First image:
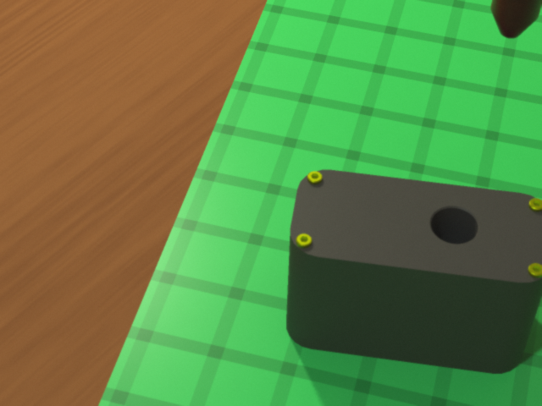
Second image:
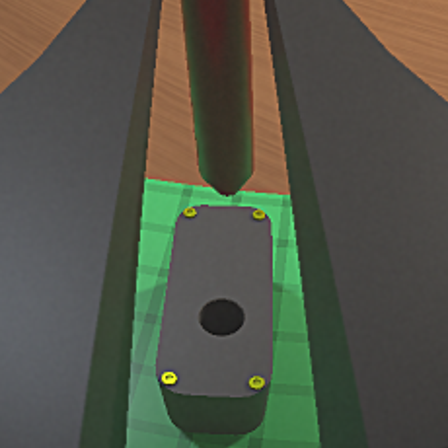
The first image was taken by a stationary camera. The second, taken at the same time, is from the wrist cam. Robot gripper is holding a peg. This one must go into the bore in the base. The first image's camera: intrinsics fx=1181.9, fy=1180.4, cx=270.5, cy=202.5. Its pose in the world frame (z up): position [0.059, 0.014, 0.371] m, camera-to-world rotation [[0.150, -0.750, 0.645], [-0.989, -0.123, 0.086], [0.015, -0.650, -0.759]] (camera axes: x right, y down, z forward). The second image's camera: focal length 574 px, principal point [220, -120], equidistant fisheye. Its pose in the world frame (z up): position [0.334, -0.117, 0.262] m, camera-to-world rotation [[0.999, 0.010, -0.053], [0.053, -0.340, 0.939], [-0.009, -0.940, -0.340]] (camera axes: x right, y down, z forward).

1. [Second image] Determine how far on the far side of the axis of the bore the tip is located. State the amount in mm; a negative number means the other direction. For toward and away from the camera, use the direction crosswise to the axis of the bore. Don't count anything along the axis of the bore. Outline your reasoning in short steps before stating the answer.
The second image: tip at [227, 187], bore at [221, 317]
The first image: tip at [509, 31], bore at [454, 224]
Let g be the gap along the axis, d the offset away from the second image's camera, and s the offset to the right in the second image
s ≈ 2.3 mm
In the second image it looks 34.6 mm out along the axis: 0.45 g + 0.89 d - 0.01 s = 34.6
In the first image it looks 58.6 mm out along the axis: 0.65 g - 0.12 d + 0.75 s = 58.6
Solving: g = 86.6 mm, d = -4.9 mm
Final answer: -4.9

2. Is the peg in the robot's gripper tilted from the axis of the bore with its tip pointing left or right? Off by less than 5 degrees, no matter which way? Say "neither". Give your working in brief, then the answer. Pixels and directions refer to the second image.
Tip at [227, 187]
50 mm back along its center line: [217, 34]
If it were straight, that would be at [227, 33]
The difference has a component of 10.0 px left
At about 4.85 px/mm, that's 10.0 / 4.85 = 2.1 mm
Its top leans asin(2.1 / 50) = 2° that way, so its tip points right
Final answer: neither

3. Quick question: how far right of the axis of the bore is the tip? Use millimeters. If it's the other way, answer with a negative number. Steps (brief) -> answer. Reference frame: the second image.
Tip at [227, 187], bore at [221, 317]
Gap along the axis ≈ 86.7 mm
Pushed straight in, it lands at [228, 327]
Its miss has a component of 6.3 px right
Scale that way ≈ 2.77 px/mm
Offset = 6.3 / 2.77 = 2.3 mm
Final answer: 2.3
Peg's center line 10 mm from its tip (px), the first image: [516, 5]
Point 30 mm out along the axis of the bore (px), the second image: [220, 279]
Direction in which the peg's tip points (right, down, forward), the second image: [0.05, 0.94, 0.34]
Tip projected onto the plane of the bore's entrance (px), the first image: [467, 220]

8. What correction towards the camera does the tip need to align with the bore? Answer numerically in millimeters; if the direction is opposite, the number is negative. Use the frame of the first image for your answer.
3.0

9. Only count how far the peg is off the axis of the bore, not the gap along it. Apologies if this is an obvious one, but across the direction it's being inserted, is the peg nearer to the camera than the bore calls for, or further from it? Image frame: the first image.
further
